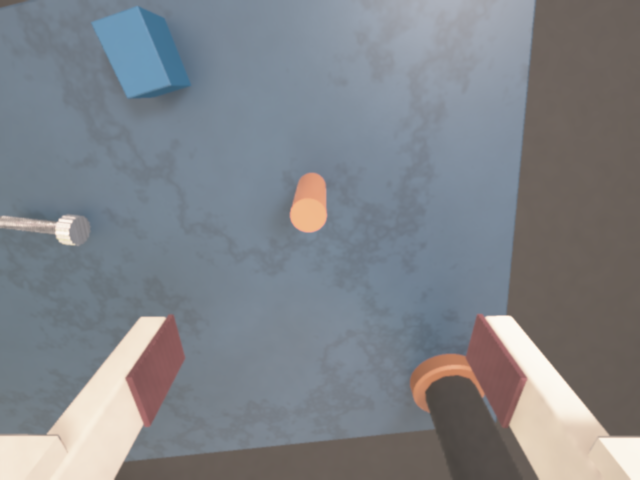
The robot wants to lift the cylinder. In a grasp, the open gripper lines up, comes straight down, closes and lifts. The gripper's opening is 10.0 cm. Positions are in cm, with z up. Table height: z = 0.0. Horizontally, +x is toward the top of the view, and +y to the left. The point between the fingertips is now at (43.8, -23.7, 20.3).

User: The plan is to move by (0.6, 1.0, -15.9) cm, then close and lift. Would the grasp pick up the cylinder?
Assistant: Yes

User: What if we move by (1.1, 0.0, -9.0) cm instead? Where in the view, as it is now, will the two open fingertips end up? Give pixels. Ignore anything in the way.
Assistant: (239, 214) and (409, 213)

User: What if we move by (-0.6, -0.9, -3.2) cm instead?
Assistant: (231, 296) and (457, 295)
